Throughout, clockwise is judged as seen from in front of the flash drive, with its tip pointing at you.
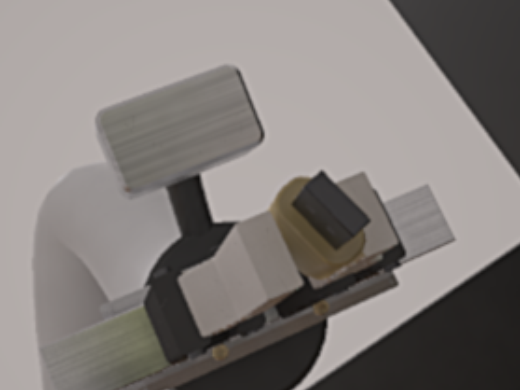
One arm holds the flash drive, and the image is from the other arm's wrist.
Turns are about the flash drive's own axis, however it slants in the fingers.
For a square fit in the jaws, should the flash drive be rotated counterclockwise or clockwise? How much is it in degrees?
20° clockwise
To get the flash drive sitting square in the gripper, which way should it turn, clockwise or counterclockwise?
Clockwise
